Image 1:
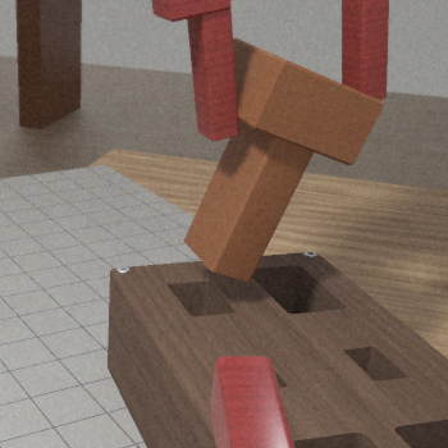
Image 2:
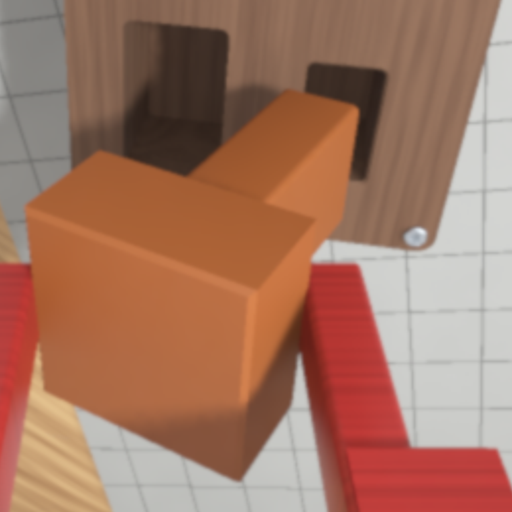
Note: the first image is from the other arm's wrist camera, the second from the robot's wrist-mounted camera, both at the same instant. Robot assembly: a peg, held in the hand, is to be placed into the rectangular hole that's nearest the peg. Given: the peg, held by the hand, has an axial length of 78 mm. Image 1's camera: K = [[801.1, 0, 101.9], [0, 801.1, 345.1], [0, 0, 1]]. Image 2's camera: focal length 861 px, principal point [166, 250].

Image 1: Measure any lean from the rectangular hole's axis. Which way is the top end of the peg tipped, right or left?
It's tipped right.
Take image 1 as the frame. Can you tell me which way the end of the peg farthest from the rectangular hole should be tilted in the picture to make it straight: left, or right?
Left
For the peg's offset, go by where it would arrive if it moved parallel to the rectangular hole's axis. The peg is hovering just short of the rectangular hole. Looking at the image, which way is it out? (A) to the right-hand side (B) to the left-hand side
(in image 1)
A
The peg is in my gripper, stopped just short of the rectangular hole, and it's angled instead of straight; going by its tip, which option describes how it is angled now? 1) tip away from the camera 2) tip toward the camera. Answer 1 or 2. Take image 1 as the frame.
2
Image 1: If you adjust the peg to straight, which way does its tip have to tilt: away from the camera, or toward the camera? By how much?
Away from the camera, 7.8 degrees
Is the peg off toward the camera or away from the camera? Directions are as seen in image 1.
away from the camera
